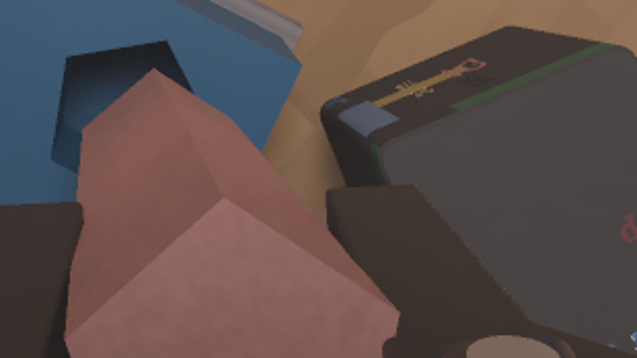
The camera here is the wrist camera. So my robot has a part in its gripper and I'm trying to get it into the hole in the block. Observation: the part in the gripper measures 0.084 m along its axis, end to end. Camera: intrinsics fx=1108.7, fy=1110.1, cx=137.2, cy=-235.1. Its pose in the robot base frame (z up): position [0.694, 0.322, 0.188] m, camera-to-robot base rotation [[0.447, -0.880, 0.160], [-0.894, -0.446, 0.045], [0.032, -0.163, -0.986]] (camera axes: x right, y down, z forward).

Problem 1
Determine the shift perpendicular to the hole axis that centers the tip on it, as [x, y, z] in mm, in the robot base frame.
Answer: [-0.1, 4.6, 0.0]

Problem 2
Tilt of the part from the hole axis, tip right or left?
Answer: left

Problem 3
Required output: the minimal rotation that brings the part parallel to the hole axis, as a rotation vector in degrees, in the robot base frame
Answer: [0, -6, 0]

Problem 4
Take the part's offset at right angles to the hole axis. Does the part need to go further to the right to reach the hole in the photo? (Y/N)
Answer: N

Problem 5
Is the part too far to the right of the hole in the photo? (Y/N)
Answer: Y

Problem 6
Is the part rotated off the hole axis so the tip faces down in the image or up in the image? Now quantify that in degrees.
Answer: down, 5.5°
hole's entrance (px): [128, 119]
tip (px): [158, 149]
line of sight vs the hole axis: 13.0°
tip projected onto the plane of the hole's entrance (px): [158, 133]
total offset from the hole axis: 4.6 mm
